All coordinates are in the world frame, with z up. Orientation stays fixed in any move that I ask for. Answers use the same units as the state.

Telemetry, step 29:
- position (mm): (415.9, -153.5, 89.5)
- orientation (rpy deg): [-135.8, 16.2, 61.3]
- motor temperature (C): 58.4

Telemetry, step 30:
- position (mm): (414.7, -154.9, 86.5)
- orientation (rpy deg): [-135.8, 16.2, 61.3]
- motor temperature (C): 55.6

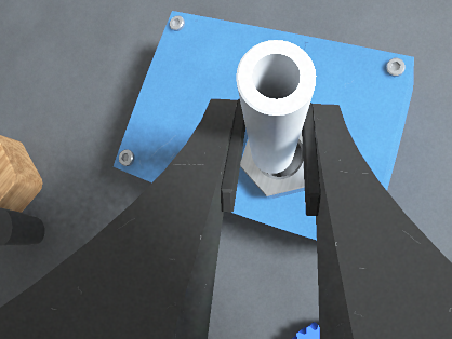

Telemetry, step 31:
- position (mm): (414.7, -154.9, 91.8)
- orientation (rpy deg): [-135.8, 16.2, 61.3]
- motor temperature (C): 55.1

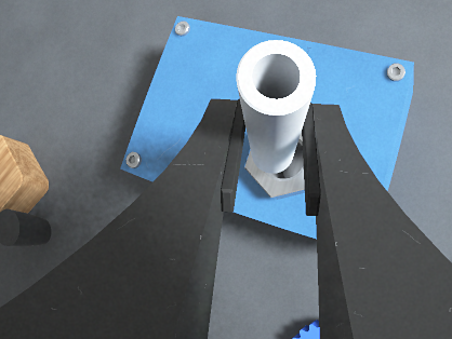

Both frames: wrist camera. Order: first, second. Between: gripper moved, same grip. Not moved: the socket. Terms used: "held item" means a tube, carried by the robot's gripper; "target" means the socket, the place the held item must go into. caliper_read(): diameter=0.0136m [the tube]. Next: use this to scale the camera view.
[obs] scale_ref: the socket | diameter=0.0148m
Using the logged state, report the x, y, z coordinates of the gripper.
(414.7, -154.9, 91.8)

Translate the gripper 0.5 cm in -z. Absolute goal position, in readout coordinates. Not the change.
(414.7, -154.9, 86.8)

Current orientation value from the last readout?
[-135.8, 16.2, 61.3]

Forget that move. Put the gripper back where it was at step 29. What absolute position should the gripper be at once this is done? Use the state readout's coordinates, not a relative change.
(415.9, -153.5, 89.5)
